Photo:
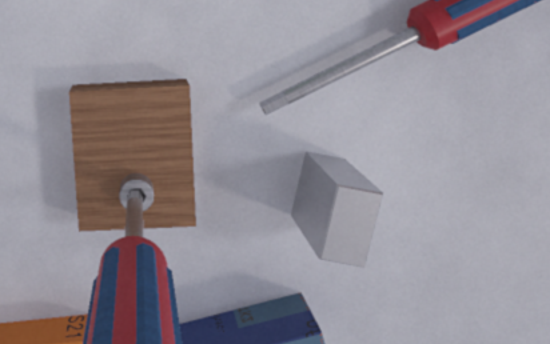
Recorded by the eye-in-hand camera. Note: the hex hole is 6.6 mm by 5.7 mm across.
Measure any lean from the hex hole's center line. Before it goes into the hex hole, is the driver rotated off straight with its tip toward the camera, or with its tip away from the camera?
It's rotated with its tip away from the camera.
